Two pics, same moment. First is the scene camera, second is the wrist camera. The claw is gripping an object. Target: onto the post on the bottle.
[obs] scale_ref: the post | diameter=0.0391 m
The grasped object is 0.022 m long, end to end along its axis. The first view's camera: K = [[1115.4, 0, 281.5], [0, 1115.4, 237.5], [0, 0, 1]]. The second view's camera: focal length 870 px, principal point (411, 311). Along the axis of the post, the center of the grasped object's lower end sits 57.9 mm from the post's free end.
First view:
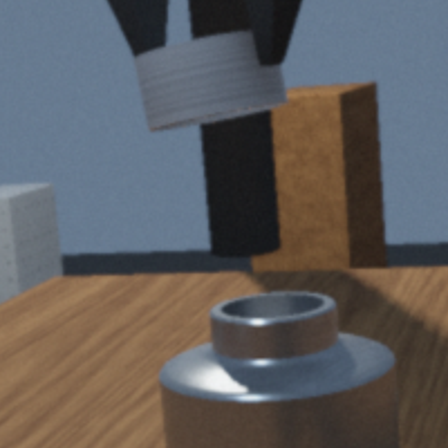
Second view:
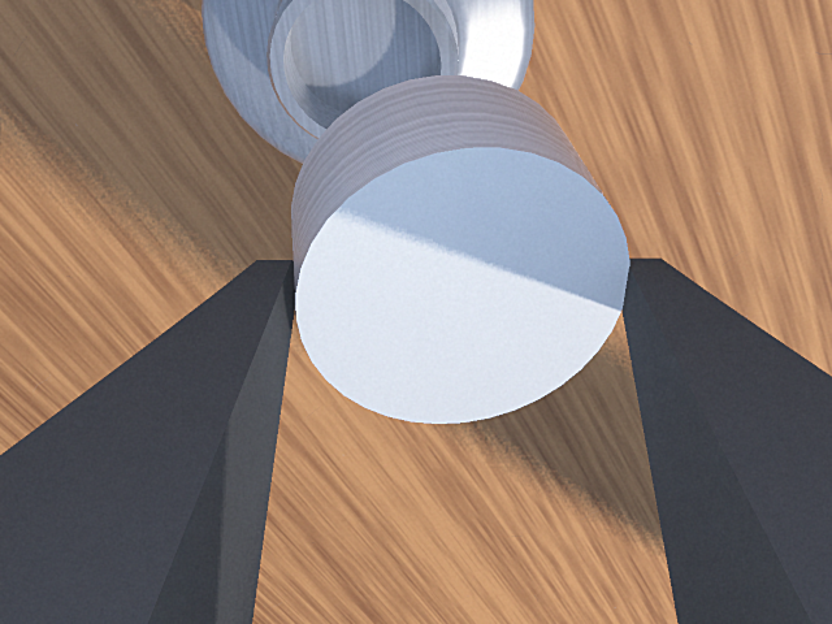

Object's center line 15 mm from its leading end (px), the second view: (455, 270)
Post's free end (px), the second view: (362, 67)

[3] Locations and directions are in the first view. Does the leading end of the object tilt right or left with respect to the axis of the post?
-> Right

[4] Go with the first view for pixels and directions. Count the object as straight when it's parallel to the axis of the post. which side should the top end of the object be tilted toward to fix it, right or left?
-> right

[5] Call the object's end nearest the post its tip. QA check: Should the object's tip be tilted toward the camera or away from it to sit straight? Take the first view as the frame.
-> The tip should be tilted 5.4° away from the camera.

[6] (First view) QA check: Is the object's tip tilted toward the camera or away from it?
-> The tip is tilted 5.4° toward the camera.

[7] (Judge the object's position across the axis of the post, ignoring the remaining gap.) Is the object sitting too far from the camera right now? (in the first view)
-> Yes

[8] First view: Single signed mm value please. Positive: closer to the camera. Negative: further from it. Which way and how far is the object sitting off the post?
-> -9.6
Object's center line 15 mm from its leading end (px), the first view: (208, 69)
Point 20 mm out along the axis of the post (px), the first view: (267, 241)
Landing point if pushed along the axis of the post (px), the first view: (233, 301)
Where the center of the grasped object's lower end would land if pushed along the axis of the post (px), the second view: (437, 63)
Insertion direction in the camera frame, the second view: [0.02, -0.62, 0.79]
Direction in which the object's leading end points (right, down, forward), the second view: [-0.14, -0.60, 0.79]
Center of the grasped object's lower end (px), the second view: (438, 214)
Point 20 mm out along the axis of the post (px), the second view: (355, 110)
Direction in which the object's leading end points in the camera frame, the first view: [0.20, 0.98, 0.07]
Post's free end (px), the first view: (272, 305)
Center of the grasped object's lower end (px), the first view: (218, 117)

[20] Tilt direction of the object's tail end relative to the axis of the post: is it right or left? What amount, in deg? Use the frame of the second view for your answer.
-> Right, 8.9°

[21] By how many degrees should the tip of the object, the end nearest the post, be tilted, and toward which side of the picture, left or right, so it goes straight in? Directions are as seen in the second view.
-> 8.9° to the right
